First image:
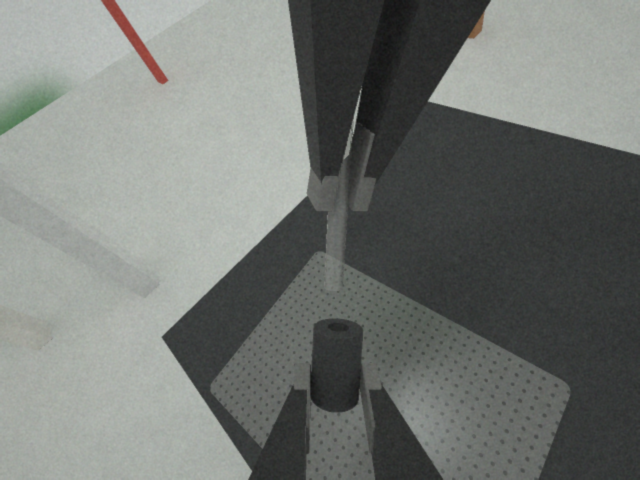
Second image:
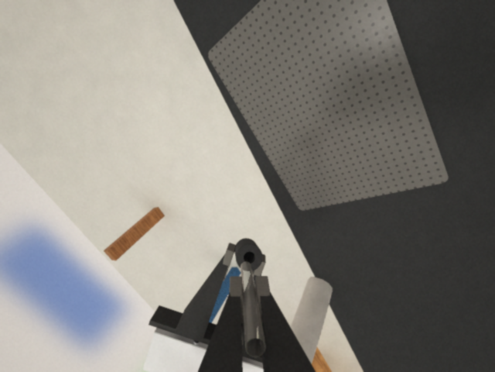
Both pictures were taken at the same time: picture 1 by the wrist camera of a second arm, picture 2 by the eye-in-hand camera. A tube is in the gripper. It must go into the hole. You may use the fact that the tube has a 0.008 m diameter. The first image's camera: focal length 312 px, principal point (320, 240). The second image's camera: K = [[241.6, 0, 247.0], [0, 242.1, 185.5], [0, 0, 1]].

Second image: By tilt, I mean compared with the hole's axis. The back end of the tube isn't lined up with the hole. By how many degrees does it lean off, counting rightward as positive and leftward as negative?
-2°
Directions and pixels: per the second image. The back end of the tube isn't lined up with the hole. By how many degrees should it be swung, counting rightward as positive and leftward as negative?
+2°
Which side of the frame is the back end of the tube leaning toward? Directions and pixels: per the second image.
Left
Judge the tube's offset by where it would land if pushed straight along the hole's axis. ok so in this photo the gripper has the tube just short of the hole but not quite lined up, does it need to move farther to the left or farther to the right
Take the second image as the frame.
farther to the right
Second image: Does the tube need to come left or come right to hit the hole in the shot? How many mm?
Right, 4.4 mm
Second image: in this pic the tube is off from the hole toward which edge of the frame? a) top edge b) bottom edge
b
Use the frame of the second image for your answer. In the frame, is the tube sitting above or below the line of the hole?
Below
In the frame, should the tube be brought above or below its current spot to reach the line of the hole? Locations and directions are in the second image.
Above
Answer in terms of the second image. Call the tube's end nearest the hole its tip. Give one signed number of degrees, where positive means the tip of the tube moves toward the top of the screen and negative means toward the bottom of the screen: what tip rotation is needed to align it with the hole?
-6
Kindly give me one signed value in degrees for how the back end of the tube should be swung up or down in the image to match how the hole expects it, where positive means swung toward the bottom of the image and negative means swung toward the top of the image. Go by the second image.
-6°
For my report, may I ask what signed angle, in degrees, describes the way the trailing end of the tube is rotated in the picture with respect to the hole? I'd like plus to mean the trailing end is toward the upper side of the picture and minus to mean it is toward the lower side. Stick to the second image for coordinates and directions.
-6°
